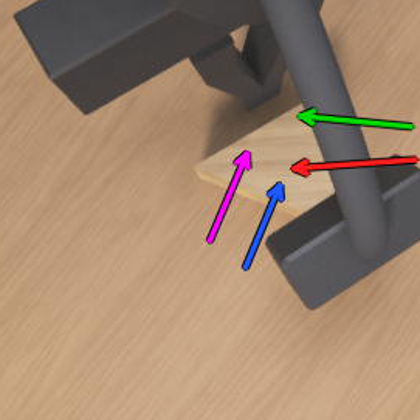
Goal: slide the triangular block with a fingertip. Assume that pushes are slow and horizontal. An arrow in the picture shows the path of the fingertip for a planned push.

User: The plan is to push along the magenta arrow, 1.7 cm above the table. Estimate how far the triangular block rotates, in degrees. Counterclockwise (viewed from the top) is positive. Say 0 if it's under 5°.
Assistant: -39
